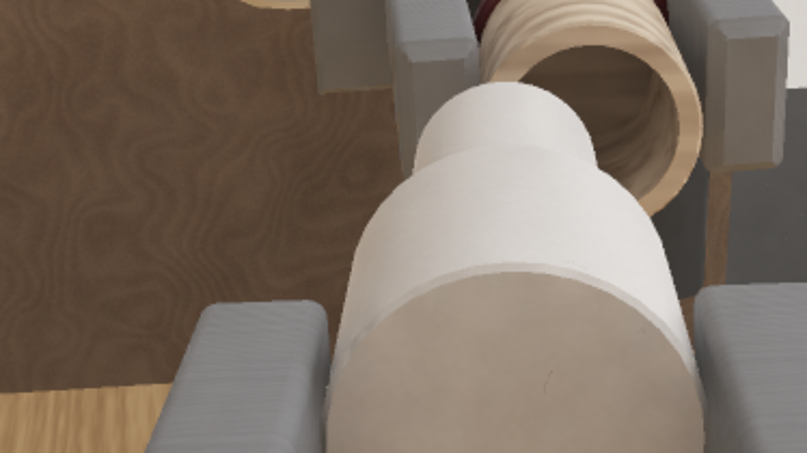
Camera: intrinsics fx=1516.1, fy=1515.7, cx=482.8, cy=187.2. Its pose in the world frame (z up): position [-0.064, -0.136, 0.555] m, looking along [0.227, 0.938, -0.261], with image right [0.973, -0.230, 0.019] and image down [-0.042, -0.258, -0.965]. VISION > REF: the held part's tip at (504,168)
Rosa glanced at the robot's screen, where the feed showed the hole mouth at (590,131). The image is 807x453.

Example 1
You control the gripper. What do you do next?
Move the held part 10 mm right. Then guide it straight in.
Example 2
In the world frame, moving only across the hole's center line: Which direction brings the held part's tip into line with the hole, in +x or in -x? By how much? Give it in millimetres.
10 mm +x
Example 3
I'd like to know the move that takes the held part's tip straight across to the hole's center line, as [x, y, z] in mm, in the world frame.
[9.6, -2.4, 1.2]
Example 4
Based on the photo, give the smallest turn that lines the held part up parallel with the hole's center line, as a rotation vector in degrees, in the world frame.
[0, 0, 0]
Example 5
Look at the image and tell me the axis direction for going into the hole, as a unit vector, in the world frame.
[0.23, 0.97, 0.09]
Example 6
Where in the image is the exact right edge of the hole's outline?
(679,120)
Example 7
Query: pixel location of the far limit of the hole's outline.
(599,214)
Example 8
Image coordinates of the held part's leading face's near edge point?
(493,82)
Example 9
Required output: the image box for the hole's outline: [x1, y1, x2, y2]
[501, 45, 678, 214]
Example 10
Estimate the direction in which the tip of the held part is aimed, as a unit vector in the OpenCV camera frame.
[0.00, -0.35, 0.94]
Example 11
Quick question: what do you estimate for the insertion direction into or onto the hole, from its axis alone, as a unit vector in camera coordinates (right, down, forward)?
[0.00, -0.35, 0.94]
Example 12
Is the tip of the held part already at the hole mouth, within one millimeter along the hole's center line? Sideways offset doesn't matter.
no
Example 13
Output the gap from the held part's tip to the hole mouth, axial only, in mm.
10
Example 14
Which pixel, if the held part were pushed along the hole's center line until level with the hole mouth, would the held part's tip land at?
(503,139)
